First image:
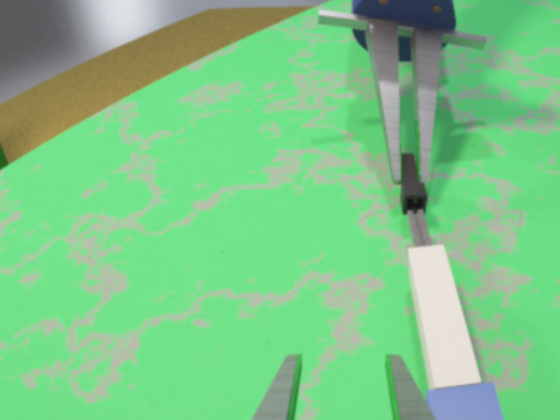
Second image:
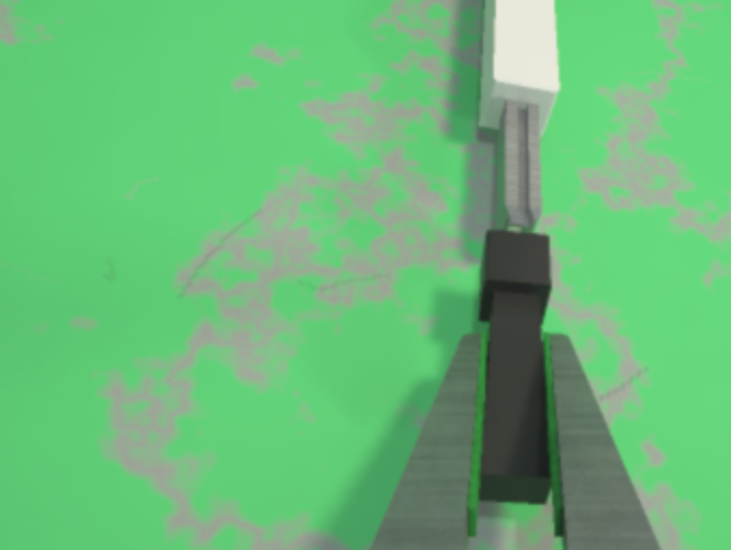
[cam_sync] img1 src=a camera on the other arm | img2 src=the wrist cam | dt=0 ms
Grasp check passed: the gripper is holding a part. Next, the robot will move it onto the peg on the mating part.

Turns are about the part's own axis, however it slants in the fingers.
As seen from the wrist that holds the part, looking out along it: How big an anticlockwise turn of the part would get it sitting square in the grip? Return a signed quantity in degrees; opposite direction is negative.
8
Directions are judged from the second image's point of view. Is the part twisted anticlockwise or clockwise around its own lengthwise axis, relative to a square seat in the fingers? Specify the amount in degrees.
clockwise, 8°
